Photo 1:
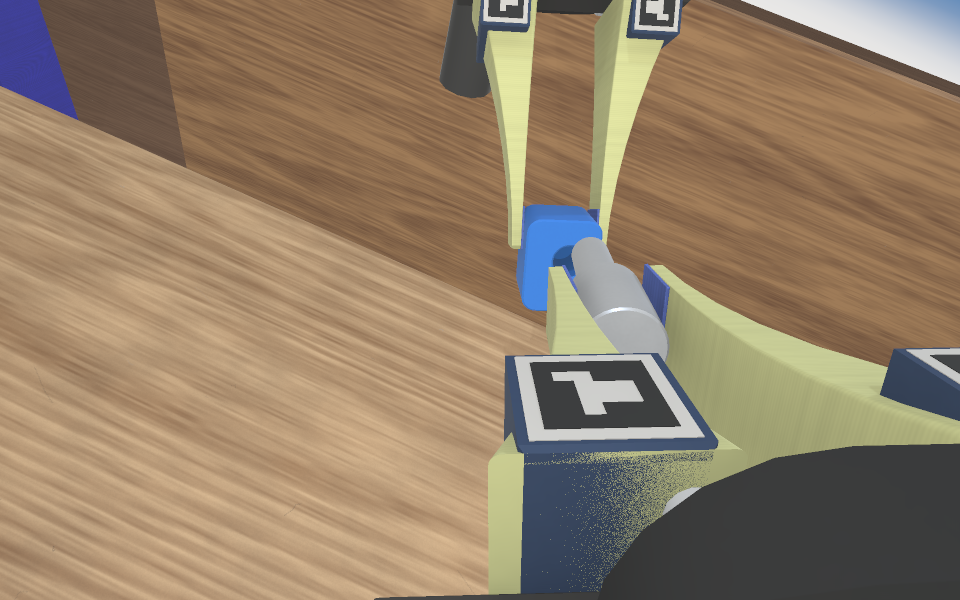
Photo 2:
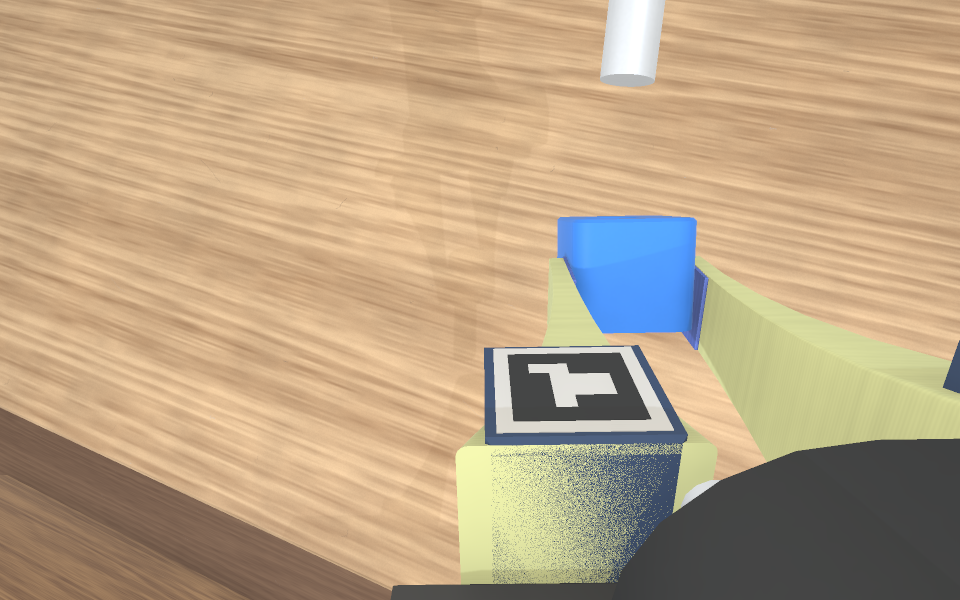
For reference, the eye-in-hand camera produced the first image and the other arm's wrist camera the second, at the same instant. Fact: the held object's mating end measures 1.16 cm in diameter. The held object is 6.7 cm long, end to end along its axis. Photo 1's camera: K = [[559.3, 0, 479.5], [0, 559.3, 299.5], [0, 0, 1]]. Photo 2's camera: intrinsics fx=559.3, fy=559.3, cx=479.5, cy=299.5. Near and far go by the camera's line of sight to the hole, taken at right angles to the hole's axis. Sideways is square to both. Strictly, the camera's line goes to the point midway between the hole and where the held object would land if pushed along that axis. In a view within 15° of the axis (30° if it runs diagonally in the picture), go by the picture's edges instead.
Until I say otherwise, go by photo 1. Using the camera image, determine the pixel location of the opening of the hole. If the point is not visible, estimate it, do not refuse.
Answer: (569, 262)

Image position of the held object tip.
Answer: (589, 254)

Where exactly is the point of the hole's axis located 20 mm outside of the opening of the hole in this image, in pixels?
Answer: (579, 280)

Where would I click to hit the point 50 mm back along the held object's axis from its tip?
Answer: (611, 318)

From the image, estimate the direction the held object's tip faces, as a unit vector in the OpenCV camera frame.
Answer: [0.08, -0.38, 0.92]

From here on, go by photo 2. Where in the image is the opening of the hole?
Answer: (611, 217)

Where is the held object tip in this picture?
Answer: (627, 80)

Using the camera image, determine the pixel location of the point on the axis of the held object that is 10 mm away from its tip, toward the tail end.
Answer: (633, 31)

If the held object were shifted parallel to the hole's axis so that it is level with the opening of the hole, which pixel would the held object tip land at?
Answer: (623, 218)

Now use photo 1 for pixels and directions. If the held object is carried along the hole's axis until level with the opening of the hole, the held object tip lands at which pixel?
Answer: (573, 230)

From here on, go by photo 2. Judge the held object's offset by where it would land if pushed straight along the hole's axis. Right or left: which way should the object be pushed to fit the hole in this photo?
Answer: It should be pushed to the left.

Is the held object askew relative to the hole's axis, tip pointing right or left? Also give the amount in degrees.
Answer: Left, 6°

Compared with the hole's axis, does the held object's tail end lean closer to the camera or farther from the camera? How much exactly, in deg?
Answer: Farther, 2°

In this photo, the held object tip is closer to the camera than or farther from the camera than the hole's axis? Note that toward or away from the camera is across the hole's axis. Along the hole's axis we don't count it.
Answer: Closer

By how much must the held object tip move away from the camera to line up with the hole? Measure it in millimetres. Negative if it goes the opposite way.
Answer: 12

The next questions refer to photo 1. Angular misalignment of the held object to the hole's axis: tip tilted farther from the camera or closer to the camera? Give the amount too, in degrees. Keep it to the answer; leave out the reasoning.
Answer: Farther, 3°

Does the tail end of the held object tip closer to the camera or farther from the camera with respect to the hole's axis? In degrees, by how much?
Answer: Closer, 3°

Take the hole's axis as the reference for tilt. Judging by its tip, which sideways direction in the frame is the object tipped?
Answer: Right

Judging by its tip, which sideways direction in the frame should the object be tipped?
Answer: Left

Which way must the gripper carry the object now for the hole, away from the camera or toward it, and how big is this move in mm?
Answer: Away from the camera, 10 mm.

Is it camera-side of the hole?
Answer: Yes.
